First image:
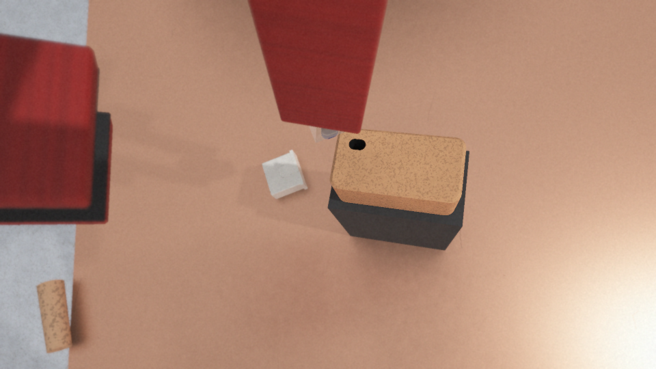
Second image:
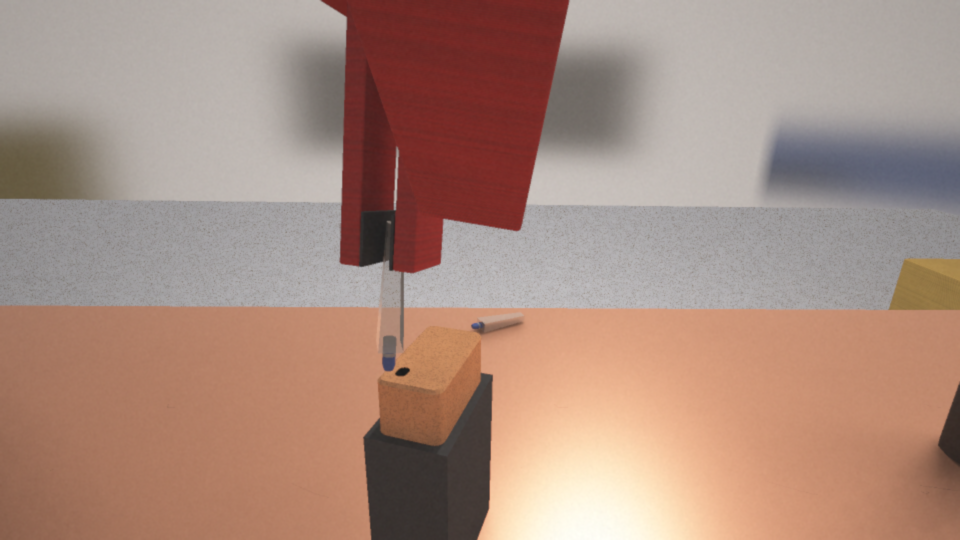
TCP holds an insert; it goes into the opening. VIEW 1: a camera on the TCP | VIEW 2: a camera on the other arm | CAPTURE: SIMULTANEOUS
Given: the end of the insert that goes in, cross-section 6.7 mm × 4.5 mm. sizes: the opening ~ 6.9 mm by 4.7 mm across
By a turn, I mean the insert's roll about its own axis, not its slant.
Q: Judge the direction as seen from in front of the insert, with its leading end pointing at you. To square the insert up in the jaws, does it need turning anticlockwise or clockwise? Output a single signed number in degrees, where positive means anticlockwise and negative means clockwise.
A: 31
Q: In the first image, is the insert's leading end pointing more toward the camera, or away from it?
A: away
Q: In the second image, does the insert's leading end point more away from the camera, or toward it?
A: away
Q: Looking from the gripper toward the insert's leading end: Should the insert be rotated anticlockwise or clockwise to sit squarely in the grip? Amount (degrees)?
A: 31° clockwise
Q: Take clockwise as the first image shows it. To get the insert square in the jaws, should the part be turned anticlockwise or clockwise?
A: clockwise
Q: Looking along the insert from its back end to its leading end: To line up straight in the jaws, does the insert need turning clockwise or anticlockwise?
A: clockwise
